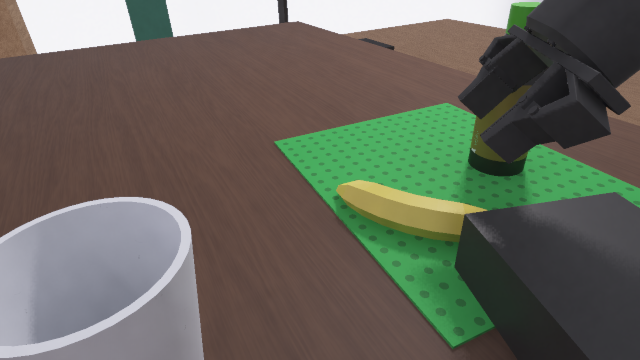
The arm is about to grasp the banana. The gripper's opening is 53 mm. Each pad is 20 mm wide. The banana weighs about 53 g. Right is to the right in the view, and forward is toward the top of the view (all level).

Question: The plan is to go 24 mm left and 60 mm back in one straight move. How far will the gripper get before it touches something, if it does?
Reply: All the way
